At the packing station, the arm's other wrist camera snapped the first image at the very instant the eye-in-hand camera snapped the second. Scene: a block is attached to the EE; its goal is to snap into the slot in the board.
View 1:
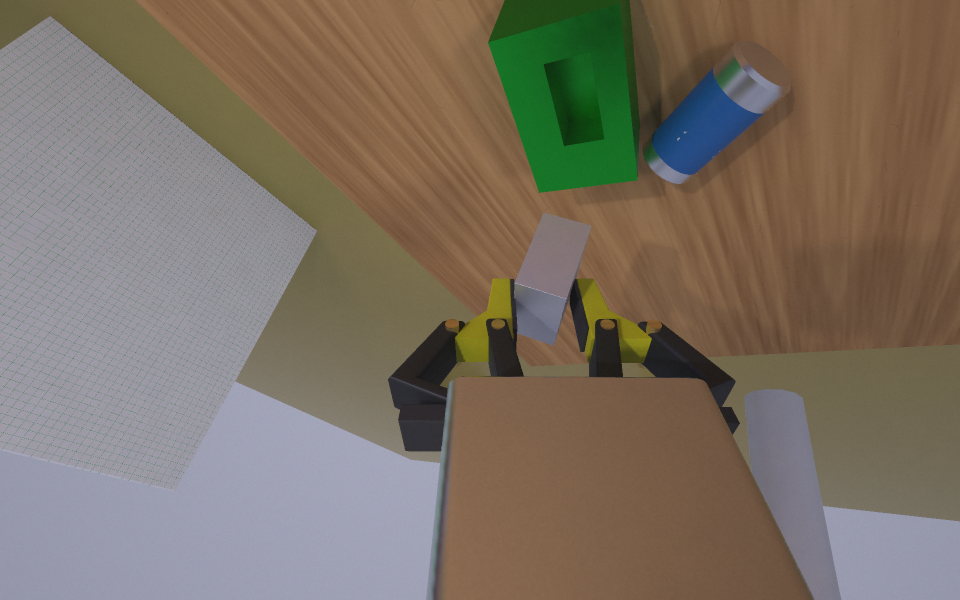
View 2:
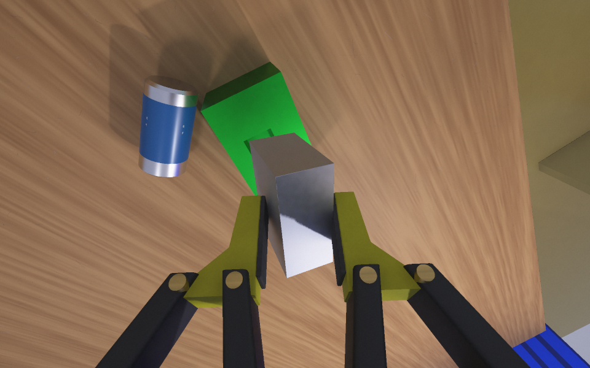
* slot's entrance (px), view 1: (575, 104)
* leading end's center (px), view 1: (560, 250)
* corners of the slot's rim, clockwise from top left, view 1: (543, 64), (590, 52), (604, 139), (564, 146)
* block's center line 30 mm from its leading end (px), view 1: (538, 311)
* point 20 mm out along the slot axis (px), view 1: (570, 132)
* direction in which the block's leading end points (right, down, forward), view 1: [0.37, -0.82, 0.43]
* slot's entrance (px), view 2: (270, 160)
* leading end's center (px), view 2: (277, 181)
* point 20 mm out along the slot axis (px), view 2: (275, 174)
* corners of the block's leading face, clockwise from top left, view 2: (249, 140), (294, 132), (299, 214), (262, 225)
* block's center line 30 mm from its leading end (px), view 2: (305, 221)
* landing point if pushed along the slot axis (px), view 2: (260, 129)
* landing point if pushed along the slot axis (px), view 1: (576, 147)
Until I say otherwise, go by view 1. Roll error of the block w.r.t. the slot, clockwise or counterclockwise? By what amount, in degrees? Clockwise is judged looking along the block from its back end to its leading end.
clockwise, 20°
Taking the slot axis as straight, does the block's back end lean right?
no
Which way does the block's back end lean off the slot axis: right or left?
left
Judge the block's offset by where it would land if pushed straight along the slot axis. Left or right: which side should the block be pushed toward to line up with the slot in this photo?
left
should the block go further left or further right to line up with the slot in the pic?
further left
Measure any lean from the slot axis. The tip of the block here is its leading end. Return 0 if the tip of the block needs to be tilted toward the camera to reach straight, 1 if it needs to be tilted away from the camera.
1
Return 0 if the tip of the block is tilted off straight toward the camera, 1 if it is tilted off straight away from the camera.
0
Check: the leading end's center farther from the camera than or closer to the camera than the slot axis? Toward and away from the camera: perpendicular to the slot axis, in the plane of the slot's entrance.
farther
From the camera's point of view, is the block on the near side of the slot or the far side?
The far side.
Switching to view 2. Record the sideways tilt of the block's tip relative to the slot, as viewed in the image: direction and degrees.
Left, 10°
